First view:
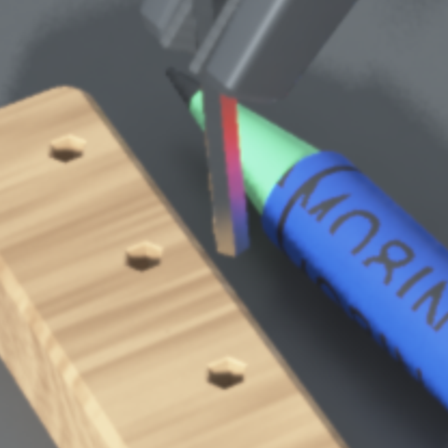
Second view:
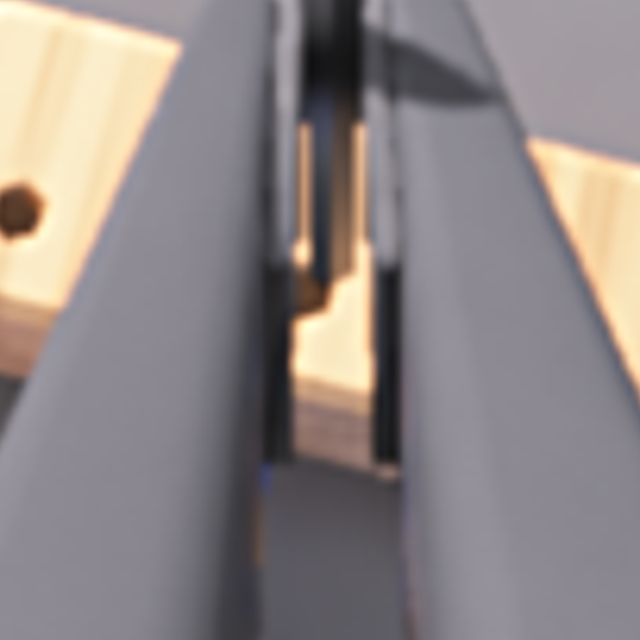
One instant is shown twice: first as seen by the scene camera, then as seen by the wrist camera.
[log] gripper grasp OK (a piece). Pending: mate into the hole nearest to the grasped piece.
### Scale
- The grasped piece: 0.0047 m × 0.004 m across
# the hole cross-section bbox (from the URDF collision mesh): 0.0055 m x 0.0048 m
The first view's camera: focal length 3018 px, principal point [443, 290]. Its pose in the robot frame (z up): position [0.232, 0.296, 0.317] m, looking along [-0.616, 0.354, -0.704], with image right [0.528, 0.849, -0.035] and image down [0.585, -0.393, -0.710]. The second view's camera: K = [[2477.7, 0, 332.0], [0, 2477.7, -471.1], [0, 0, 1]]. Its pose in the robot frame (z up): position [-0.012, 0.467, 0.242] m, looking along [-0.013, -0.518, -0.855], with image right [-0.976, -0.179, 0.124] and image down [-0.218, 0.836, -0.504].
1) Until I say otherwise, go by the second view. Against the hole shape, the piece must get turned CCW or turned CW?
CW
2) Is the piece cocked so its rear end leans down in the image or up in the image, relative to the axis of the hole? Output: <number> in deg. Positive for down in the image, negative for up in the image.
-3.9
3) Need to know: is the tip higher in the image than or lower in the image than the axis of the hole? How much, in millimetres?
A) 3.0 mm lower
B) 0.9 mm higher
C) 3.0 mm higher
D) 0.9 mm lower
A
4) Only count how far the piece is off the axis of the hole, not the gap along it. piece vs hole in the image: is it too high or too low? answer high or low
low
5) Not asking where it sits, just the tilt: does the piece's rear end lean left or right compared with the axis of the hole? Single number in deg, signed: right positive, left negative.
-7.1
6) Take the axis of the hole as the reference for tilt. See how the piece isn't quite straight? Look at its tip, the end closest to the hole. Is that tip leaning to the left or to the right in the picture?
Right
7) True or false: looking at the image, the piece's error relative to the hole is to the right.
False
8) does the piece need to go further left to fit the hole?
no
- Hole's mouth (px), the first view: [226, 373]
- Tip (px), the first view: [232, 243]
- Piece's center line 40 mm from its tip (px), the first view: [213, 35]
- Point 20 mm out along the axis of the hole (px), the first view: [212, 266]
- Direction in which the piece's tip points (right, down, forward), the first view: [0.00, 0.61, 0.79]
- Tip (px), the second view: [332, 260]
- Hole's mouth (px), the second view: [308, 291]
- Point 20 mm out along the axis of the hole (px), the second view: [337, 231]
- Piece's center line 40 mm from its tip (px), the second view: [332, 63]
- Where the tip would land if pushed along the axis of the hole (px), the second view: [300, 325]
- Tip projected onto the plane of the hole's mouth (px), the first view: [246, 364]
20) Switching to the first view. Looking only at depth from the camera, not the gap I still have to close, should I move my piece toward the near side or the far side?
Toward the near side.
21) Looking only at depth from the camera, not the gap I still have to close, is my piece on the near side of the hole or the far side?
It's on the far side.
